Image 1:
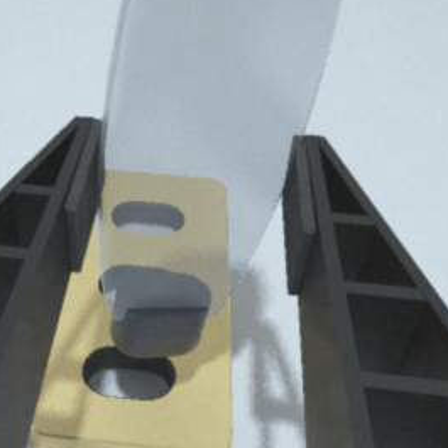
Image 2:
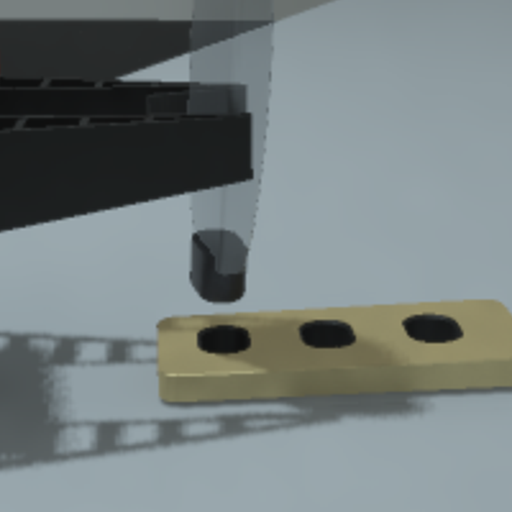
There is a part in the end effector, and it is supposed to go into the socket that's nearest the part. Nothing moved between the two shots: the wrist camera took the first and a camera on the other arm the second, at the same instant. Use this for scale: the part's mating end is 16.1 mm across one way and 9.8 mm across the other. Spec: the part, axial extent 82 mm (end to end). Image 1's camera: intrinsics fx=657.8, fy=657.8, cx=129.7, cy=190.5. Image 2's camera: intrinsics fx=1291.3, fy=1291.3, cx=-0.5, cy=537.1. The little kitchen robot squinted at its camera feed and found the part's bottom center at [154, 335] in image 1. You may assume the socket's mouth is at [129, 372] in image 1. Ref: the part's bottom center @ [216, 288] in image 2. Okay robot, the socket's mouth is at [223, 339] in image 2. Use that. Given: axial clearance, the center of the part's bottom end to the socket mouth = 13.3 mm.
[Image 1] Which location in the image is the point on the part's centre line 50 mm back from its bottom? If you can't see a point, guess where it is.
[214, 78]

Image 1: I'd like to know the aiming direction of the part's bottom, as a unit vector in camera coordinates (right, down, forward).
[-0.13, 0.80, 0.58]

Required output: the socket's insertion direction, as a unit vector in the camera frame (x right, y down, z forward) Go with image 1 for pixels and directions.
[-0.03, 0.78, 0.63]

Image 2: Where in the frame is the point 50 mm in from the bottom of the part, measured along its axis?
[229, 49]

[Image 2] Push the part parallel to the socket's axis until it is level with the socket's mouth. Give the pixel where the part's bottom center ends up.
[217, 346]

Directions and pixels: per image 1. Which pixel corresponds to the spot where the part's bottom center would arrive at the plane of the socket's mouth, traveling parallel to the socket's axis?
[151, 381]

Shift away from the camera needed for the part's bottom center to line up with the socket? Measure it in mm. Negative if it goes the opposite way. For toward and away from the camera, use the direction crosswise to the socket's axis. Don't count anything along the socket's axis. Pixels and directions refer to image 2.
4.4

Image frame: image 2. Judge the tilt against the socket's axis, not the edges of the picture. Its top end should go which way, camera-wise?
Away from the camera.

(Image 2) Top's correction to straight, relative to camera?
6° away from the camera.

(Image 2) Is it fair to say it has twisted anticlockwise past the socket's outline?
Yes

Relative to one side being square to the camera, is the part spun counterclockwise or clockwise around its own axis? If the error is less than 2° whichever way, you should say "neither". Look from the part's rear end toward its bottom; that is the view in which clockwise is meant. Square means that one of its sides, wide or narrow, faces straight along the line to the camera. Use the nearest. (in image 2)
Counterclockwise

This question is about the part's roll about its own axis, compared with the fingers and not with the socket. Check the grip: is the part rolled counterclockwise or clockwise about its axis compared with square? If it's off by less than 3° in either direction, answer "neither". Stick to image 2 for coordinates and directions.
Counterclockwise

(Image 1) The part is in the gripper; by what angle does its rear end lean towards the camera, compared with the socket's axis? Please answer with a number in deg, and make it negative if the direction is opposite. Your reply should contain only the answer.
-3

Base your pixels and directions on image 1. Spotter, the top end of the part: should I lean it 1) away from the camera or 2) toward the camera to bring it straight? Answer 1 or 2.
2
